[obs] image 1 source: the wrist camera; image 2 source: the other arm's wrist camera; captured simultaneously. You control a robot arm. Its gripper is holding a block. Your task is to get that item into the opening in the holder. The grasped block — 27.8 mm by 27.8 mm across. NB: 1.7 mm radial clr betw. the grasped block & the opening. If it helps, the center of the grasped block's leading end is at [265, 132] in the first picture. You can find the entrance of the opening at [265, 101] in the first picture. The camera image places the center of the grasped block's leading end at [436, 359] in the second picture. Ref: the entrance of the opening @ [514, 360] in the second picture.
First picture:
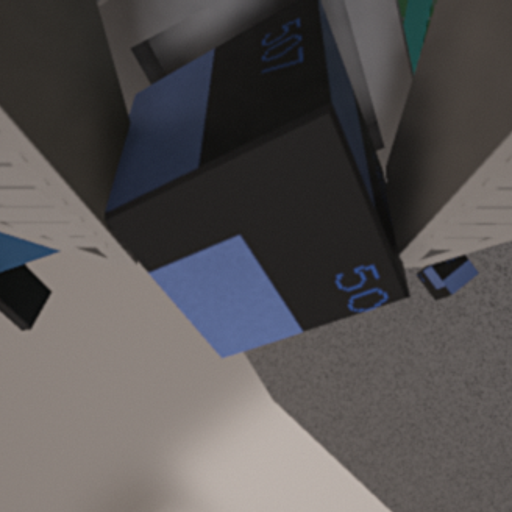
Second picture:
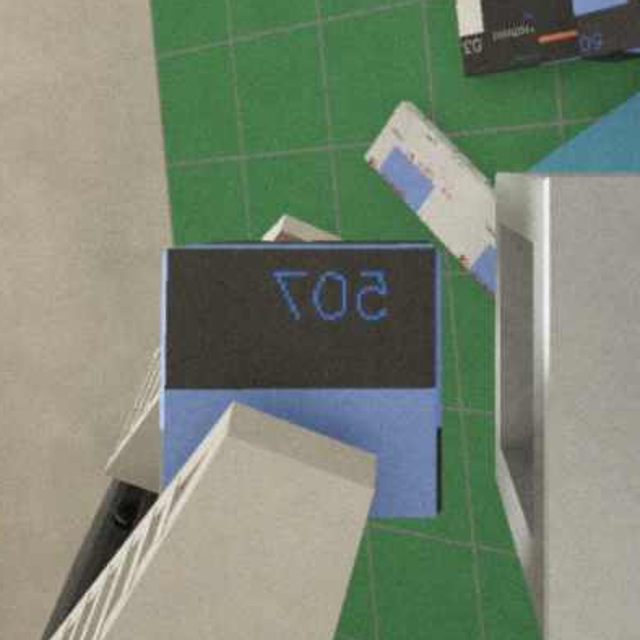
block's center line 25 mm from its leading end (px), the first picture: [264, 238]

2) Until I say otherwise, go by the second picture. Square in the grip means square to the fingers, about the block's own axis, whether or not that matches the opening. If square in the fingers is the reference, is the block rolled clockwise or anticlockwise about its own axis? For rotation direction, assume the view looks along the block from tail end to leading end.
anticlockwise
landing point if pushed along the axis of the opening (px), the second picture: [514, 359]
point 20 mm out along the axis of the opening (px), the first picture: [264, 171]
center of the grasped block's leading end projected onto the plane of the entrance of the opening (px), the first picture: [265, 102]

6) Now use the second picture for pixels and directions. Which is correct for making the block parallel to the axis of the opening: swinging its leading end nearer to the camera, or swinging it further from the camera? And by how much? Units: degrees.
0 degrees
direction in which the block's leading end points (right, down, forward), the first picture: [0.03, -0.80, 0.60]

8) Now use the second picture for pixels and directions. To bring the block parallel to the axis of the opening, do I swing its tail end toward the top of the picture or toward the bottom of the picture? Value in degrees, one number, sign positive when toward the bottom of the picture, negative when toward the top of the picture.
0

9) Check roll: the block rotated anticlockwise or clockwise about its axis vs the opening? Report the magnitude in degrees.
anticlockwise, 3 degrees
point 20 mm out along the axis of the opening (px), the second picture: [348, 361]
